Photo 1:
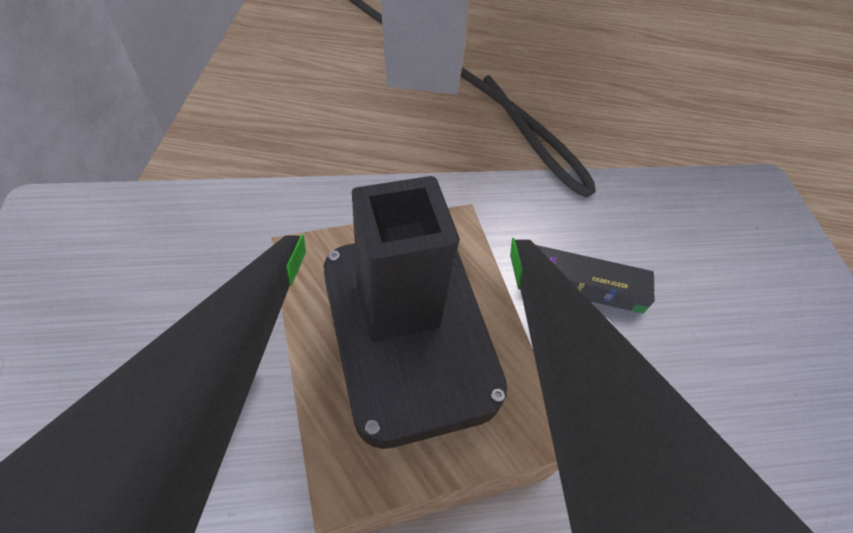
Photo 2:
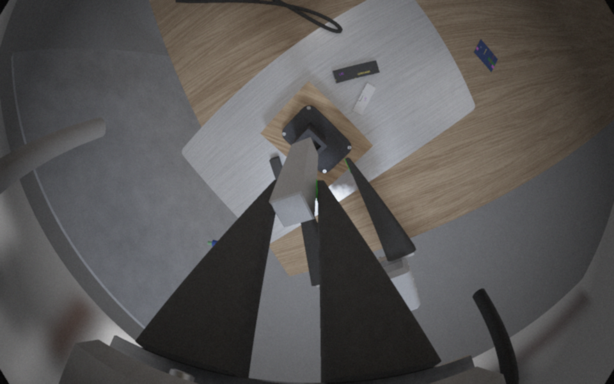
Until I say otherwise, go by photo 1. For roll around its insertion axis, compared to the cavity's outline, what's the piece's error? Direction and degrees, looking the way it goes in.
Clockwise 24°

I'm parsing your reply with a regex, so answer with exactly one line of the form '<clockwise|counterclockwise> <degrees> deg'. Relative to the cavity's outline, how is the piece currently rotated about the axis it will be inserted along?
clockwise 24 deg

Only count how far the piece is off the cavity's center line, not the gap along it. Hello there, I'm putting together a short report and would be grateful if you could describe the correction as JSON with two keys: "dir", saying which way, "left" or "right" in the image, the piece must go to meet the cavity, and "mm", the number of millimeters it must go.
{"dir": "left", "mm": 2.8}

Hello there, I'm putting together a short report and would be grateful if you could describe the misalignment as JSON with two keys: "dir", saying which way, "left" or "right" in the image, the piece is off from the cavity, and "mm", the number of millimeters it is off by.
{"dir": "right", "mm": 2.8}

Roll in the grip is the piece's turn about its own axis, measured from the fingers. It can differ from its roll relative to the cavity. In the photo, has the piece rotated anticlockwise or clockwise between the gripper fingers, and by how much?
It has rotated 24° anticlockwise between the fingers.

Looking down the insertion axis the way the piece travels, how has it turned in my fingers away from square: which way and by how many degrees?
Counterclockwise, 24 degrees

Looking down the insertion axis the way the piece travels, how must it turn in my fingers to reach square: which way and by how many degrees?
Clockwise, 24 degrees

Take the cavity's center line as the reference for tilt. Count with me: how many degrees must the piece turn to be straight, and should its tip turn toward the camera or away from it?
5 degrees, toward the camera.

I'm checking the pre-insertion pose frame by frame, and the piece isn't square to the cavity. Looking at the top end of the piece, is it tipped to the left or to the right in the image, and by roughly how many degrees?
To the left, about 3°

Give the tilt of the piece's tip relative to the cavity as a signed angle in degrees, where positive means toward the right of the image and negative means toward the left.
+3°

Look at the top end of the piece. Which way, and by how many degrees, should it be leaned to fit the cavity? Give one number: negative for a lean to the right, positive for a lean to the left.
-3°

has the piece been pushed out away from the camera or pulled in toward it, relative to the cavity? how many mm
pushed out away from the camera, 7.8 mm

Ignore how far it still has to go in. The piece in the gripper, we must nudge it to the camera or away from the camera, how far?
To the camera, 7.8 mm.
